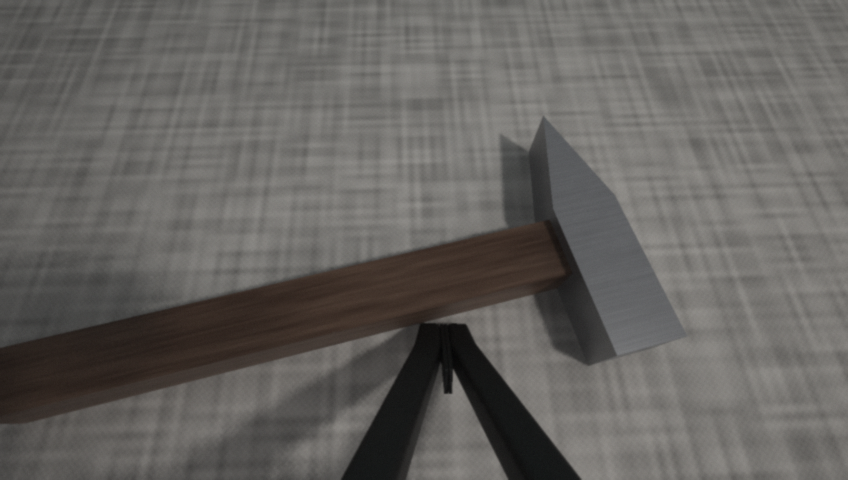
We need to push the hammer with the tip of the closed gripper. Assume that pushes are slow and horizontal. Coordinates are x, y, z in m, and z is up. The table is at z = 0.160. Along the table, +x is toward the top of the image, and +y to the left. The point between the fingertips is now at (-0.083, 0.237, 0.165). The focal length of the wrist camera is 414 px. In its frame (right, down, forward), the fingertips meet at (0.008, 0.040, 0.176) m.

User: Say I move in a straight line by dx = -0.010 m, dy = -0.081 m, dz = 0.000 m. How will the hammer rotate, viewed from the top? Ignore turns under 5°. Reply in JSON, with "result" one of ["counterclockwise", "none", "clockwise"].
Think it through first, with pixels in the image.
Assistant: The push goes from (443, 333) to (638, 358).
In the image, it goes mostly right.
The center of mass is at (554, 260). Projected to the push's height, it's at (549, 267).
The push's line passes below the center of mass.
Pushing right, below the center of mass, turns it counterclockwise.
Answer: {"result": "counterclockwise"}
